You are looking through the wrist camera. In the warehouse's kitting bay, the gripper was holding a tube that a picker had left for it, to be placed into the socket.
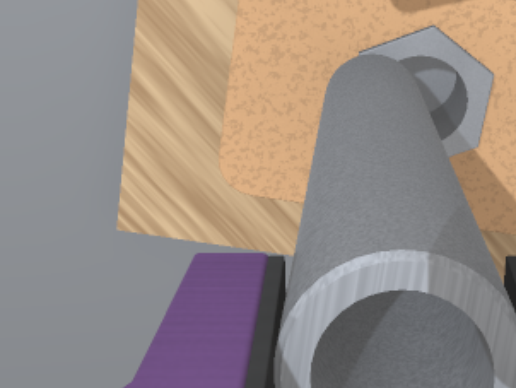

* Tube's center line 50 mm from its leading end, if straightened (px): (378, 179)
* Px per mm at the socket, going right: 3.2

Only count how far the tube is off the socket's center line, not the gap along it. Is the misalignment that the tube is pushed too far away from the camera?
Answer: No

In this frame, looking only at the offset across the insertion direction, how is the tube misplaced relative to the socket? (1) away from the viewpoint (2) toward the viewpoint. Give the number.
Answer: 2
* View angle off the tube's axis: 13.3°
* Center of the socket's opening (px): (419, 101)
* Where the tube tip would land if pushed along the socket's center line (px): (371, 95)
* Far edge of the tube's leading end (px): (380, 146)
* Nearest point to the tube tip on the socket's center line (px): (421, 106)
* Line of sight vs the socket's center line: 22.1°
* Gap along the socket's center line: 4.4 mm

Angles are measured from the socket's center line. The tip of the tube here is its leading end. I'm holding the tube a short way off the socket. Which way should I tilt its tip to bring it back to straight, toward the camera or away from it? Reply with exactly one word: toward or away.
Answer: toward

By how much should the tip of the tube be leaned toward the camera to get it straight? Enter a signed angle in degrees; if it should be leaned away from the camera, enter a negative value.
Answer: 8.0°
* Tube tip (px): (372, 101)
